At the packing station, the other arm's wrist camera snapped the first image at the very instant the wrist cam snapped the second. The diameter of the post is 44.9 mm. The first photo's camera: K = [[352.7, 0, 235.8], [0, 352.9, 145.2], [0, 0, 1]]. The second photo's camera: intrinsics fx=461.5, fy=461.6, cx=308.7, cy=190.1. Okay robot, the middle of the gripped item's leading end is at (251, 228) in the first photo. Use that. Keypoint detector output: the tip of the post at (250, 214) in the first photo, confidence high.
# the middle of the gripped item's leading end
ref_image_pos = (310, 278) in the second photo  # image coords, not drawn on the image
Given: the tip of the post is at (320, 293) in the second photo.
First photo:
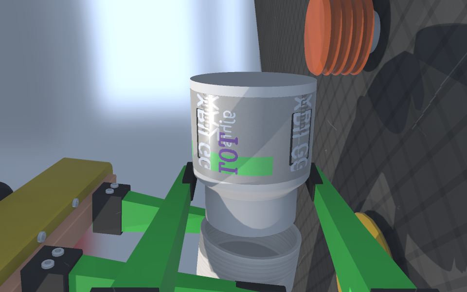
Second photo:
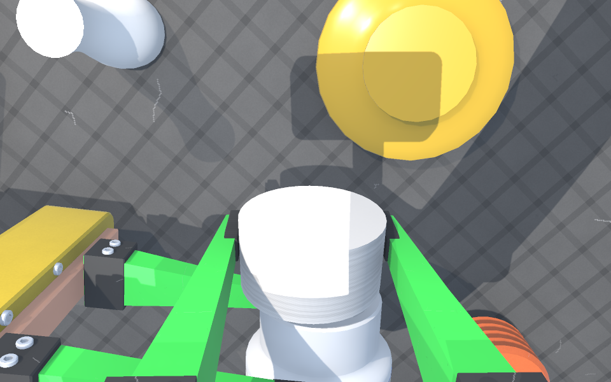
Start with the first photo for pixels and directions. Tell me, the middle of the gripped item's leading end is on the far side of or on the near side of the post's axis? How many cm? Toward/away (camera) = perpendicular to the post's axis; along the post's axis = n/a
0.38 cm to the near side

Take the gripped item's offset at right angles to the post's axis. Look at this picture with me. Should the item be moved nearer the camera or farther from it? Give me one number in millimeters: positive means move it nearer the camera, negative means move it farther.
-3.8 mm

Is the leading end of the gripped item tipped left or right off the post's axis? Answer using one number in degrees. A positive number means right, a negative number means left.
6.0
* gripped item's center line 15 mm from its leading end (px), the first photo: (247, 254)
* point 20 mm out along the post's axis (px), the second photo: (322, 244)
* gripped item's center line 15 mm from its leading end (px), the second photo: (311, 242)
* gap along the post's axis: 0.60 cm
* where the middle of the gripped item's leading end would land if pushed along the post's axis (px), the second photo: (310, 293)
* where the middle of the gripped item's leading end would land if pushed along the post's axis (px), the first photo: (251, 218)
